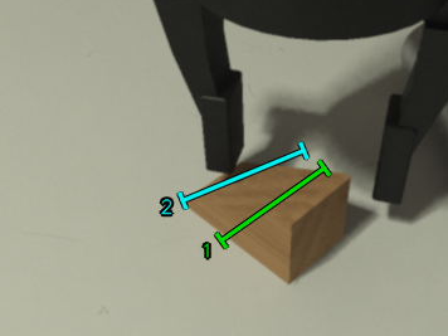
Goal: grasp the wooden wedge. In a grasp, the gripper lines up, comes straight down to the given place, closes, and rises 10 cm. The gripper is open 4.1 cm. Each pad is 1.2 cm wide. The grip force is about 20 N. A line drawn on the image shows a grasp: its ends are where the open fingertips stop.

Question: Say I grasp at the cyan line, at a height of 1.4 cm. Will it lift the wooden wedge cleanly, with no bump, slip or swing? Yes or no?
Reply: No
